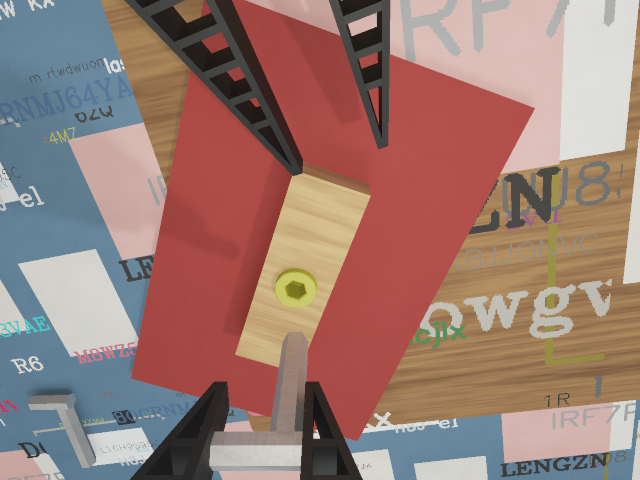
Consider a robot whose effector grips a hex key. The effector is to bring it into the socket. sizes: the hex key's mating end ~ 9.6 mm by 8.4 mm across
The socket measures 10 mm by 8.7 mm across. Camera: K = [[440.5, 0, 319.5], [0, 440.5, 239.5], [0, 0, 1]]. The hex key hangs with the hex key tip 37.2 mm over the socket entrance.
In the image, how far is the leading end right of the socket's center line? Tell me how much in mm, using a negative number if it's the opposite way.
3

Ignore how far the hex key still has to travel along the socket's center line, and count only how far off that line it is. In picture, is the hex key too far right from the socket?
Yes

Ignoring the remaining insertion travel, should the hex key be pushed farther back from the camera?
Yes.

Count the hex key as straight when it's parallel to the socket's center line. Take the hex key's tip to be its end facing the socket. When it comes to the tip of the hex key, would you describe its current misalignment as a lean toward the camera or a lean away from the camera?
Away

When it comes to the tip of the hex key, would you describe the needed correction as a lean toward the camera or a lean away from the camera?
Toward

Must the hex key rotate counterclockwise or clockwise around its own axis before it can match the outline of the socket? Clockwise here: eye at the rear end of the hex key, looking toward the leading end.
Clockwise

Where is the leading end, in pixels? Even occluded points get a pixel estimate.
(295, 340)

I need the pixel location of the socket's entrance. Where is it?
(295, 290)

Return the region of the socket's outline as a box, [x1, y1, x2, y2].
[285, 281, 305, 299]

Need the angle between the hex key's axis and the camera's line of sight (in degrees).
32°

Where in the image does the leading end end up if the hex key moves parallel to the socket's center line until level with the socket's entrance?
(303, 288)

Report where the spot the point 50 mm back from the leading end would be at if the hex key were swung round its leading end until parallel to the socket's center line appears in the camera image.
(278, 456)
